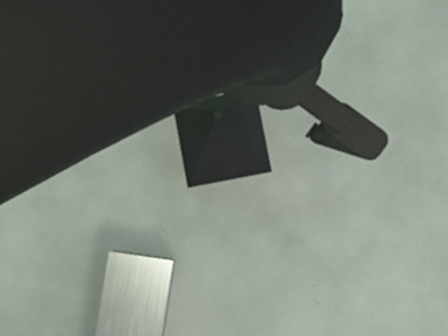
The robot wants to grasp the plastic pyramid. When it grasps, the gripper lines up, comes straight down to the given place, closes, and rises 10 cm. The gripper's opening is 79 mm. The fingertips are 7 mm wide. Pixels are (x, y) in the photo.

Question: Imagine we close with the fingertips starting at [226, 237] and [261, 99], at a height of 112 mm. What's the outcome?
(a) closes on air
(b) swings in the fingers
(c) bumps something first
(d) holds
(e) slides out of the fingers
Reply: a
